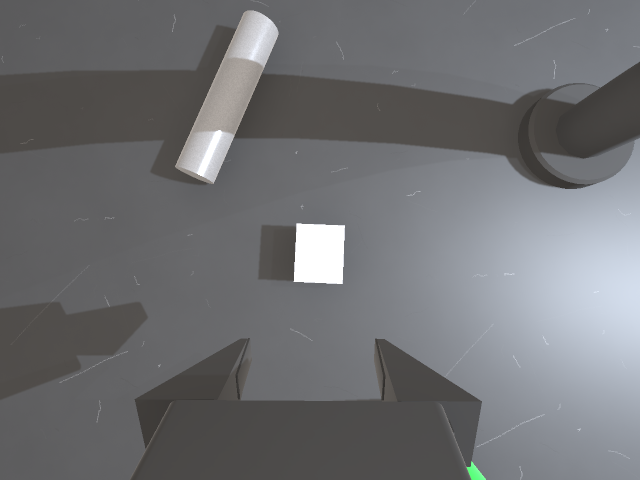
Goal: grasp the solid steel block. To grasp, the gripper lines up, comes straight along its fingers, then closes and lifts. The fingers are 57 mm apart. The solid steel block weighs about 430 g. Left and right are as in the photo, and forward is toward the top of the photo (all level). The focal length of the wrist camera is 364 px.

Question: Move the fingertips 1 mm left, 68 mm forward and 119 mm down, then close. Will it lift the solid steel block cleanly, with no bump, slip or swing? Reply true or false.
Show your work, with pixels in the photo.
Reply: Open fingertips: [282, 233] and [353, 233]
Their height above the table: 30 mm
Way in: clear.
The fingers overlap it by 3 mm from their tips.
Width at the pads: 38 mm
Once gripped, the pads press on it head-on.
Weight: about 430 g
Center of mass: [319, 254]
The pads can hold that.
Answer: true

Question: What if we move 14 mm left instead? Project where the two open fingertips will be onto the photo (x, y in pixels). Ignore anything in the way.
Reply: [220, 349] and [343, 349]

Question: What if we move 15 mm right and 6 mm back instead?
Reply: [283, 361] and [407, 362]

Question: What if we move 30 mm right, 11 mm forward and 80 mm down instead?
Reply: [318, 310] and [402, 310]

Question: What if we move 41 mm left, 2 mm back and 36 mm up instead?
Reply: [121, 372] and [275, 373]

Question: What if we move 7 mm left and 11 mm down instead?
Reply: [240, 344] and [356, 345]

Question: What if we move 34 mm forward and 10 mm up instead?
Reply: [248, 274] and [376, 274]

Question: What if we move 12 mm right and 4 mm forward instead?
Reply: [276, 339] and [399, 339]

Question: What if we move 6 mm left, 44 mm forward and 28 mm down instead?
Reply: [252, 257] and [355, 257]
